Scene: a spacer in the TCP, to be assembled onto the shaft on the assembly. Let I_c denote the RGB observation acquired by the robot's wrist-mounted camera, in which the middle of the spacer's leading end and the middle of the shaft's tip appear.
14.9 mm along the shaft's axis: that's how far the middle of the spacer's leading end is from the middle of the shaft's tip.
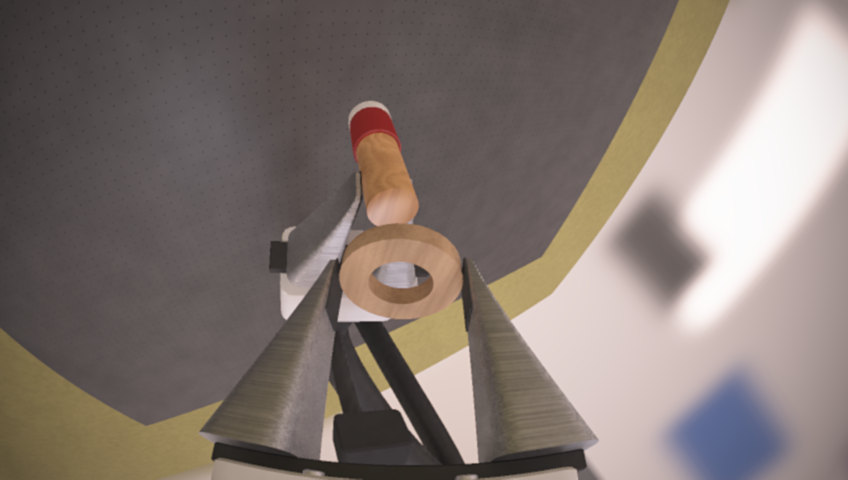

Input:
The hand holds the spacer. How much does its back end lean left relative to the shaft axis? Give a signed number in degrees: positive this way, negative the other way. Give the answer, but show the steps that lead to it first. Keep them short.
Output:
Leading end at (401, 268)
10 mm back along its center line: (400, 287)
If it were straight, that would be at (406, 288)
The difference has a component of 5.7 px left
At about 2.66 px/mm, that's 5.7 / 2.66 = 2.1 mm
Its back end leans asin(2.1 / 10) = 12° that way, so its leading end points right
Answer: +12
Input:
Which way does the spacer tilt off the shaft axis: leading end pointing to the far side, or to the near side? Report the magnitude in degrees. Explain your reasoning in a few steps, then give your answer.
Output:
Leading end at (401, 268)
10 mm back along its center line: (400, 287)
If it were straight, that would be at (406, 288)
The difference has a component of 1.5 px to the near side
At about 1.52 px/mm, that's 1.5 / 1.52 = 1.0 mm
Its back end leans asin(1.0 / 10) = 6° that way, so its leading end points to the far side
Answer: Far side, 6°
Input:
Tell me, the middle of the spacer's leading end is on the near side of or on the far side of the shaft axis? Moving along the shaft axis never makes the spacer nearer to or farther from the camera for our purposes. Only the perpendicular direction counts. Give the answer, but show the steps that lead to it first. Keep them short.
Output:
Leading end at (401, 268), shaft at (393, 209)
Gap along the axis ≈ 14.9 mm
Pushed straight on, it lands at (394, 241)
Its miss has a component of 31.5 px to the far side
Scale that way ≈ 1.76 px/mm
Offset = 31.5 / 1.76 = 17.9 mm
Answer: Far side
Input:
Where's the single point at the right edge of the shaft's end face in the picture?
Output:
(418, 202)
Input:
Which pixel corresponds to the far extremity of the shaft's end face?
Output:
(397, 227)
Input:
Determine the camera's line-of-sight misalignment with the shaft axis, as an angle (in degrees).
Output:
42°
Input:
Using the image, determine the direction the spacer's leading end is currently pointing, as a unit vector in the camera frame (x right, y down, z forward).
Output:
[-0.01, -0.67, 0.74]
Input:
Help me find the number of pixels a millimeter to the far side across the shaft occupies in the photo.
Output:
1.9
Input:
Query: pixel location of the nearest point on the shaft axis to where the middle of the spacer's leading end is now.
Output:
(400, 236)
